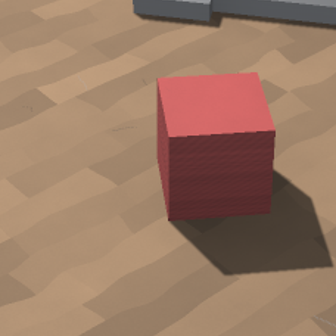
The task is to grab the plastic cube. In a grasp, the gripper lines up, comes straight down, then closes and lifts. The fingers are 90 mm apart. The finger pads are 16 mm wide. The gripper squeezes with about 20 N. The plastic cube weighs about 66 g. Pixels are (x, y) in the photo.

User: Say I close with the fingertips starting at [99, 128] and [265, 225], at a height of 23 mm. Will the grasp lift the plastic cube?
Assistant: No.
